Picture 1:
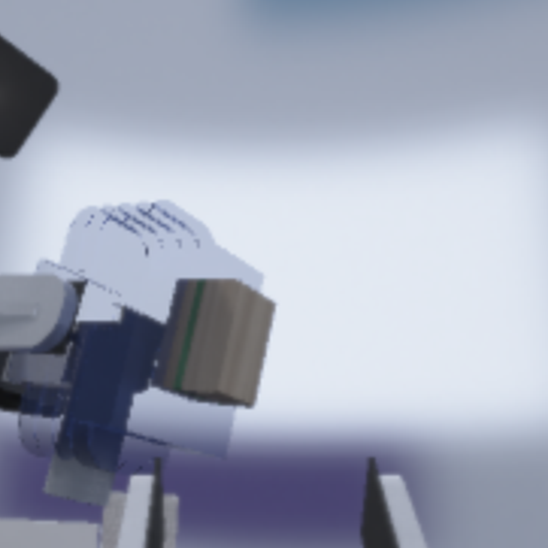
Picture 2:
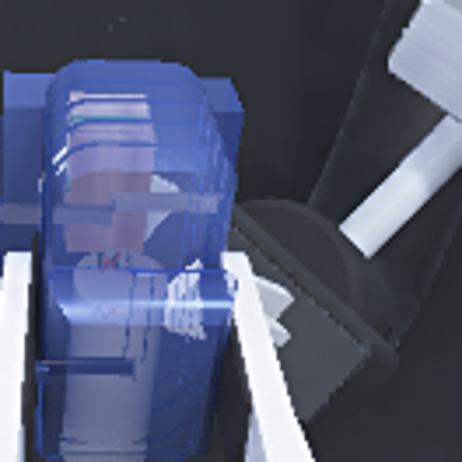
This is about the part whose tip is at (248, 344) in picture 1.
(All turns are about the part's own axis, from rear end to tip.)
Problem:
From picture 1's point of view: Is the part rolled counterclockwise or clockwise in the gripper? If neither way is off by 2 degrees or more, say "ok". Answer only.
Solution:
Counterclockwise

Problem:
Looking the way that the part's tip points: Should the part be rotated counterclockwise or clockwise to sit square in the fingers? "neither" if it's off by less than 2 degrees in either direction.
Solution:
Counterclockwise
